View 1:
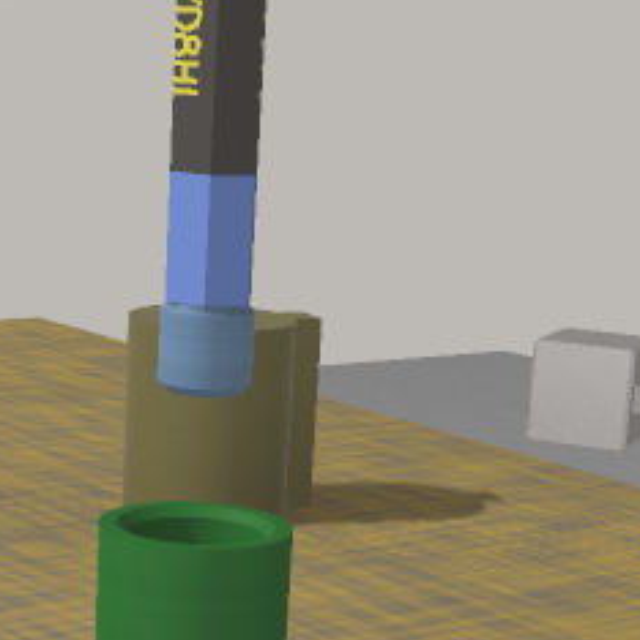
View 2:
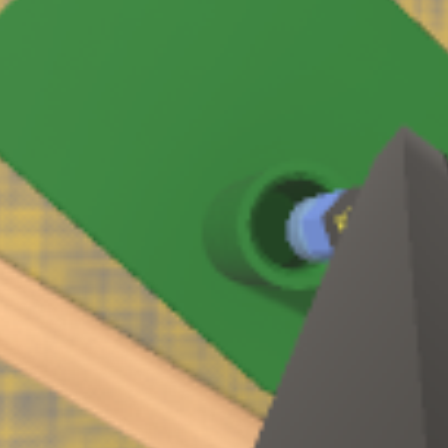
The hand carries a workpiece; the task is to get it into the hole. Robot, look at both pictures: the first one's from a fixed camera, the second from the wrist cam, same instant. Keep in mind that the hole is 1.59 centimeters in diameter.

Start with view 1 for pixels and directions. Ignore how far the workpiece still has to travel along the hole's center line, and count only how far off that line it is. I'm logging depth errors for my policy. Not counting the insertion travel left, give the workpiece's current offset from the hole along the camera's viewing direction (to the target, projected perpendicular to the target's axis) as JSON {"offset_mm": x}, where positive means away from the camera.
{"offset_mm": -1.6}

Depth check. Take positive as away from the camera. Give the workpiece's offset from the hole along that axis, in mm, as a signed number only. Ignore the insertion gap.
-1.6

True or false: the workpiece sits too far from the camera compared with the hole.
False
